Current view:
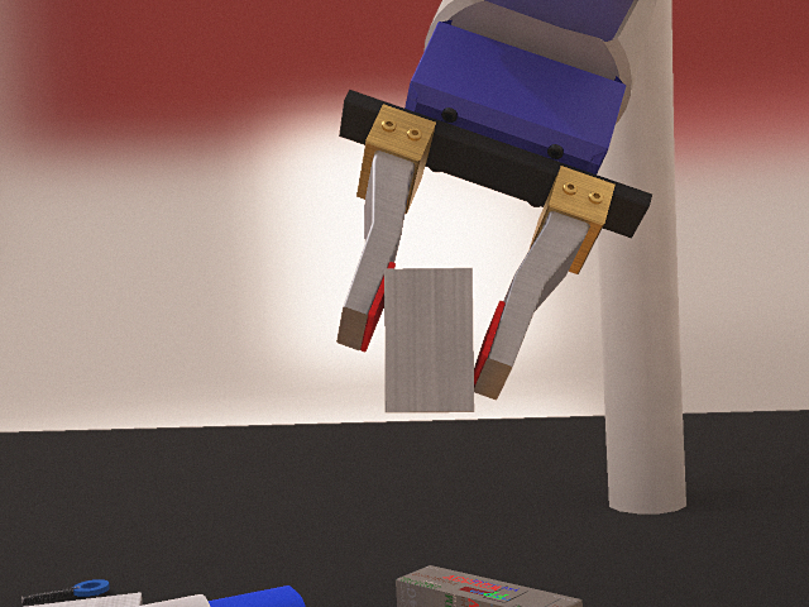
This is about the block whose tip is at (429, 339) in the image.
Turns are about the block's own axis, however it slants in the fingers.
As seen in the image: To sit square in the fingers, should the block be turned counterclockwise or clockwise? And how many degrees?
Clockwise, 20°
